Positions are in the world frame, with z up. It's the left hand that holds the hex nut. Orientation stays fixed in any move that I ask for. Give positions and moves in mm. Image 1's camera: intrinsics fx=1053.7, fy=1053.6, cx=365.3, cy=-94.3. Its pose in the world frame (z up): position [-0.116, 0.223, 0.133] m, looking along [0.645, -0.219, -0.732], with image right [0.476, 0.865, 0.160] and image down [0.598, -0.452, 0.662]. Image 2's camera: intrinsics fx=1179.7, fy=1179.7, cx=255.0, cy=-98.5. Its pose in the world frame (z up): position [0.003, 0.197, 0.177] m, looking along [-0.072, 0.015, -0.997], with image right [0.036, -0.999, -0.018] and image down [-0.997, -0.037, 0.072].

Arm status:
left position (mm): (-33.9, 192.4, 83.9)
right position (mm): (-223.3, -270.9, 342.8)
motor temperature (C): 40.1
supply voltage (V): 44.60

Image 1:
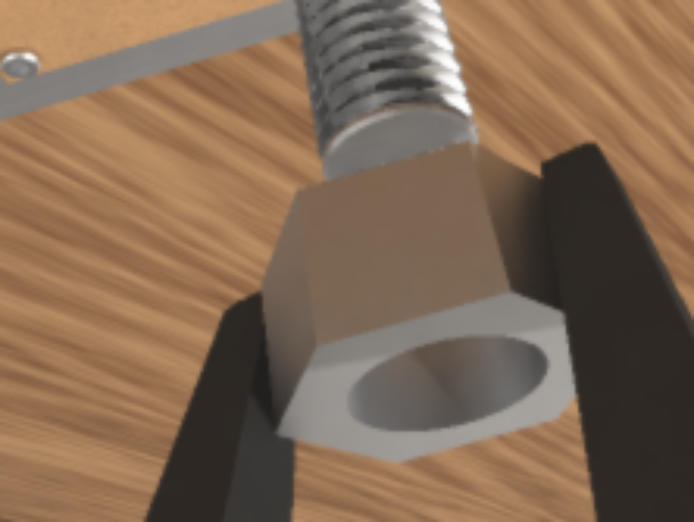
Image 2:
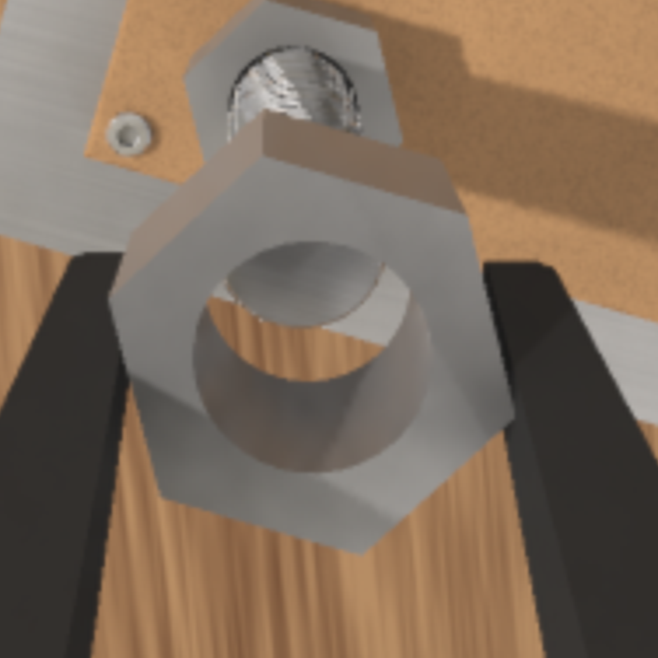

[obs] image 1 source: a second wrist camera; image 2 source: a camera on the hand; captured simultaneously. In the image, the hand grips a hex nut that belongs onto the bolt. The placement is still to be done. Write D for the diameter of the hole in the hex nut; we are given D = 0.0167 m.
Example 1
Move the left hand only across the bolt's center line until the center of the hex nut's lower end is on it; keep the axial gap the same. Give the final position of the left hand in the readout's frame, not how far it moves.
(-34.0, 192.8, 83.9)
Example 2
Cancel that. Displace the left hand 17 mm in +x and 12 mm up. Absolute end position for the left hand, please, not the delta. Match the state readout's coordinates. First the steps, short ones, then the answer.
Now at (-33.9, 192.4, 83.9)
Move by (17.0, 0.0, 12.0)
x: -33.9 + 17.0 = -16.9
y: 192.4 + 0.0 = 192.4
z: 83.9 + 12.0 = 95.9
So: (-16.9, 192.4, 95.9)
